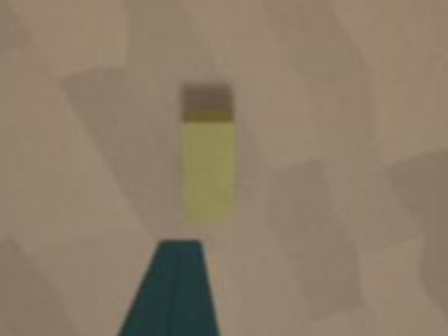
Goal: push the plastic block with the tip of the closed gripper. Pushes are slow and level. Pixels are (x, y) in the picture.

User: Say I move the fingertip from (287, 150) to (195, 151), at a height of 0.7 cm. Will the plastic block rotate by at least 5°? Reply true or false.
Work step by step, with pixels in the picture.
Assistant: In the picture, it goes mostly left.
The center of mass is at (209, 165).
The push's line passes above the center of mass.
Pushing left, above the center of mass, turns it counterclockwise.
Answer: true
